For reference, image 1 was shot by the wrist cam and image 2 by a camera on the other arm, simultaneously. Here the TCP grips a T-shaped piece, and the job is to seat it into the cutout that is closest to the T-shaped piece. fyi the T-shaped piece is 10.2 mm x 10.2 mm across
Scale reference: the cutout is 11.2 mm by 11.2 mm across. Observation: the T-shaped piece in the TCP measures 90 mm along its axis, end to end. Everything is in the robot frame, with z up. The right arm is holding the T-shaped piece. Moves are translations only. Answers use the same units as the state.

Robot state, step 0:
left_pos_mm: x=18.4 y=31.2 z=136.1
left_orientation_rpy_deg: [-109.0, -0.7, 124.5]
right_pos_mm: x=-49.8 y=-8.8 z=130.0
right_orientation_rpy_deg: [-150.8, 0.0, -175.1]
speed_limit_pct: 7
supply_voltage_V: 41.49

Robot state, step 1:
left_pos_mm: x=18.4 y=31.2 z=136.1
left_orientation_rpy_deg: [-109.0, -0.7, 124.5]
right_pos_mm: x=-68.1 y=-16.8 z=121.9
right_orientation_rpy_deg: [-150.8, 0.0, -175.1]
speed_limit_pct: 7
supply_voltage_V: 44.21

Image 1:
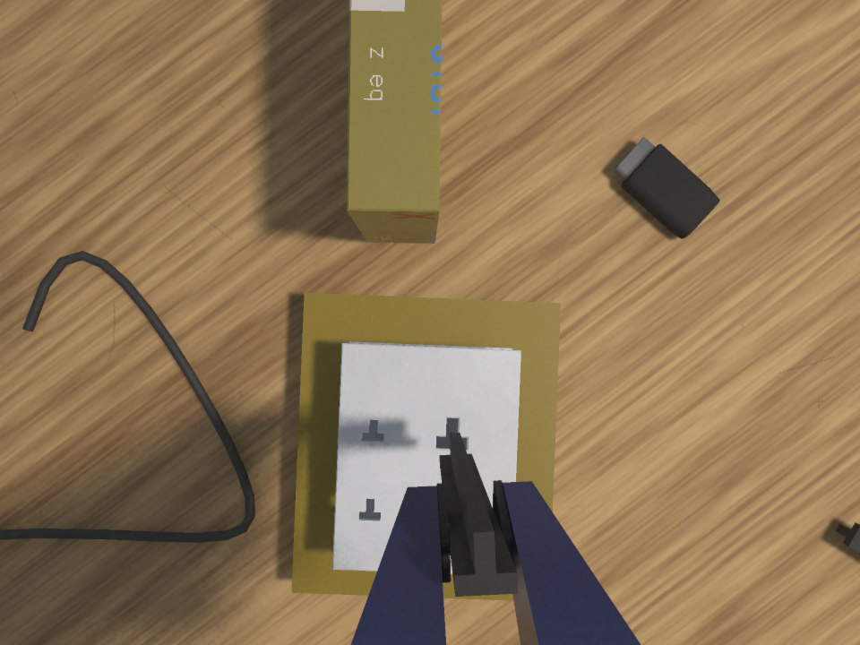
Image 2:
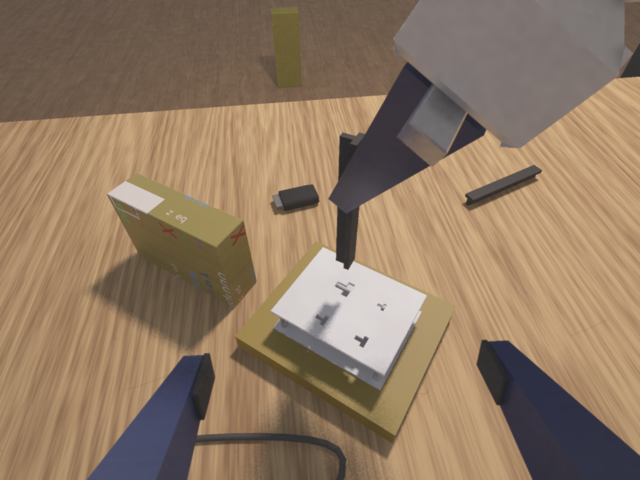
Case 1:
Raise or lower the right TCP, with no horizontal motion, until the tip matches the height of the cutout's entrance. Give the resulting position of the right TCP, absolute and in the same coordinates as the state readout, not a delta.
x=-68.1 y=-16.8 z=93.9
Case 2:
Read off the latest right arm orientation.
[-150.8, 0.0, -175.1]
